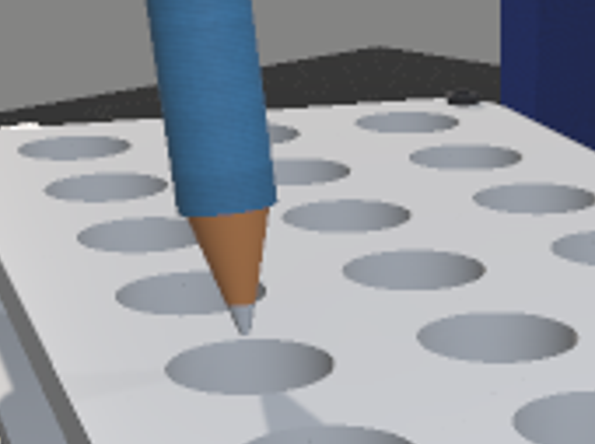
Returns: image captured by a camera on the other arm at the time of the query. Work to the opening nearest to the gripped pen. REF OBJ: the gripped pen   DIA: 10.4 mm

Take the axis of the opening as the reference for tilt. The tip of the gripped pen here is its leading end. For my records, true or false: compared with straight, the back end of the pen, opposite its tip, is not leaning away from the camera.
False
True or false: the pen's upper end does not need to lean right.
false
